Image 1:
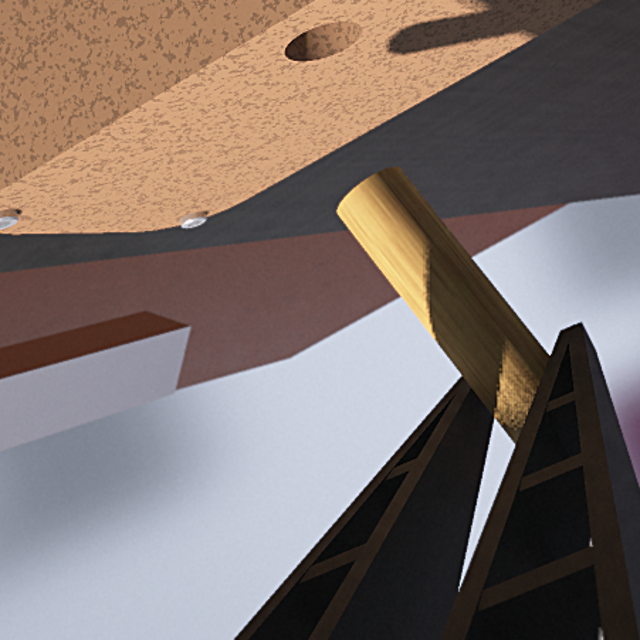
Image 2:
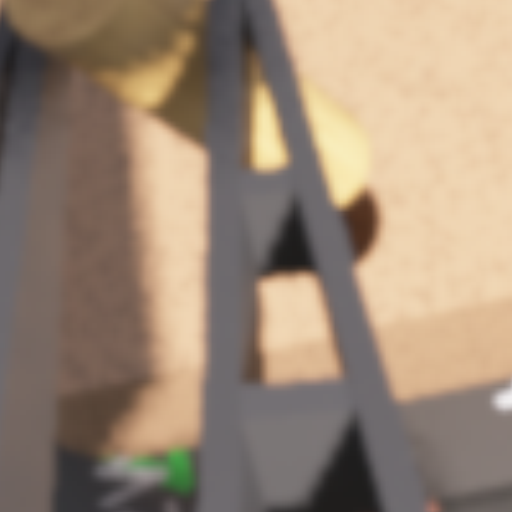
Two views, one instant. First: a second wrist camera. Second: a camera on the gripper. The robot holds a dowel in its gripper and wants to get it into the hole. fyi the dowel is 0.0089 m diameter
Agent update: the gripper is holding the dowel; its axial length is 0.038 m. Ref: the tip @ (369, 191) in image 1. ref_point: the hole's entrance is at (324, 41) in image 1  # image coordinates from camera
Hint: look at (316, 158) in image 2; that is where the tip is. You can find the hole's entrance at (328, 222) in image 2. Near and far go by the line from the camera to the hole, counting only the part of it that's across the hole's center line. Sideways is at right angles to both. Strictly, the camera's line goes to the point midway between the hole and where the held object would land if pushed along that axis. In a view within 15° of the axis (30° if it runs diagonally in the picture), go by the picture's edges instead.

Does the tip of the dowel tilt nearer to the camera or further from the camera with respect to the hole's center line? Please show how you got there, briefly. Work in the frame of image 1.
If it were straight, the dowel would be seen about 76° from end-on
It's seen about 71° from end-on
Its back end leans 76 - 71 = 5° nearer to the camera, so its tip points further from the camera
=> further
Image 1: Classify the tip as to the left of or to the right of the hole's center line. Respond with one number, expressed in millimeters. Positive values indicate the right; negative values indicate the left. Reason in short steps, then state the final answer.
Tip at (369, 191), hole at (324, 41)
Gap along the axis ≈ 19.8 mm
Pushed straight in, it lands at (310, 45)
Its miss has a component of 14.2 px to the left
Scale that way ≈ 8.49 px/mm
Offset = 14.2 / 8.49 = 1.7 mm
=> -1.7
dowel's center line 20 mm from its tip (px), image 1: (473, 323)
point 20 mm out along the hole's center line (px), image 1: (384, 187)
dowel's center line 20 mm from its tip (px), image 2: (202, 73)
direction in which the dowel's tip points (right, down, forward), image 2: [0.44, 0.34, 0.83]
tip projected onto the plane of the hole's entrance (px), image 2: (345, 229)
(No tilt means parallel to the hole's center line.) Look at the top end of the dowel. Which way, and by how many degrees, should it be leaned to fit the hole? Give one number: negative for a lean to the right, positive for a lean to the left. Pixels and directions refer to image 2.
-14°
